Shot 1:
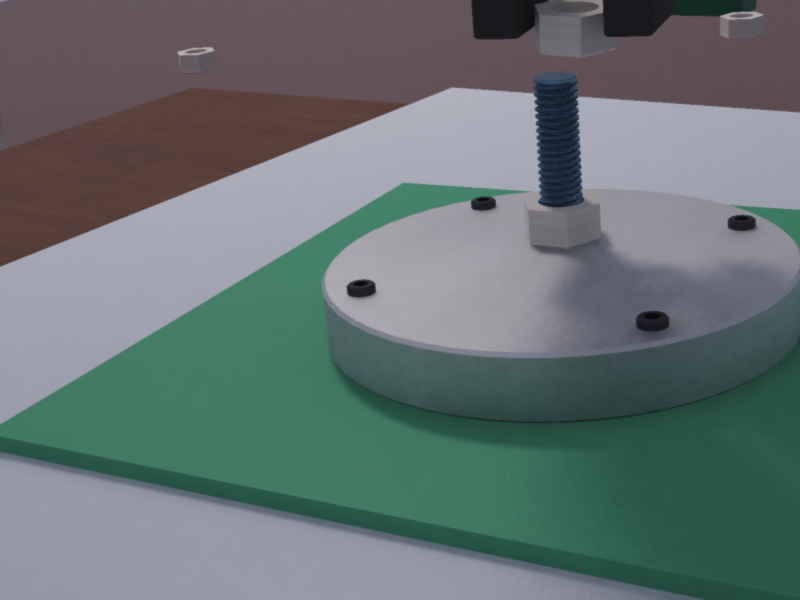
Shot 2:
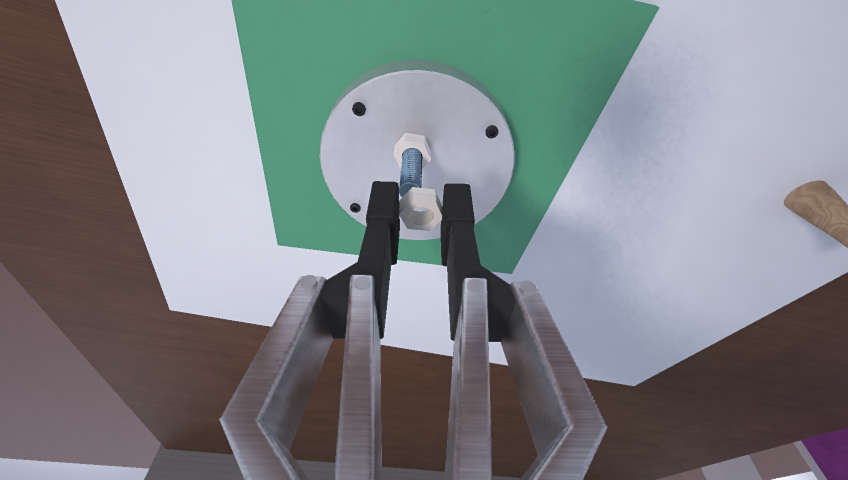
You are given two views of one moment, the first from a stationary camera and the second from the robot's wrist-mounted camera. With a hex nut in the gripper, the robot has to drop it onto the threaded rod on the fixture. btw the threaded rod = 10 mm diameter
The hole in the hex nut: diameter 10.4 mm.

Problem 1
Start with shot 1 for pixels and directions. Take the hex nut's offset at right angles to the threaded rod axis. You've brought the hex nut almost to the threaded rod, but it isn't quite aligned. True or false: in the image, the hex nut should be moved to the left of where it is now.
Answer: True

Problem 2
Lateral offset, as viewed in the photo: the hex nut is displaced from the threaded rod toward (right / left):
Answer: Right

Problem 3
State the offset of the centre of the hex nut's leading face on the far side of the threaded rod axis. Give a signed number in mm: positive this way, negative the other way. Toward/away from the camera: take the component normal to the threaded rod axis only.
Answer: -1.4

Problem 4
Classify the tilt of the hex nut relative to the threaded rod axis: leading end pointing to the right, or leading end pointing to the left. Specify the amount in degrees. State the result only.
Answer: Left, 2°

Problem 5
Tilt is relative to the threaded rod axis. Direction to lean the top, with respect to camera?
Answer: Away from the camera.
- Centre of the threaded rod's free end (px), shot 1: (555,75)
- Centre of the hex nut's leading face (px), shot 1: (574,46)
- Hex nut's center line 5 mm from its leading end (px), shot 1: (574,23)
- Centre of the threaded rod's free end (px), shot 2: (410,192)
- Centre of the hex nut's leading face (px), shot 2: (420,202)
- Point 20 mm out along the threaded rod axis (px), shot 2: (408,223)
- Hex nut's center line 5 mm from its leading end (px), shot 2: (420,210)
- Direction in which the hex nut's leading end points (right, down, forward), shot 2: [-0.04, -0.77, 0.64]
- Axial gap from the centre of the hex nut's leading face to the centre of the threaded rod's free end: 6.4 mm
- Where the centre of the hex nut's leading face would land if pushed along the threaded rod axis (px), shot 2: (420,193)
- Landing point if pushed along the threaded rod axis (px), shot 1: (576,75)
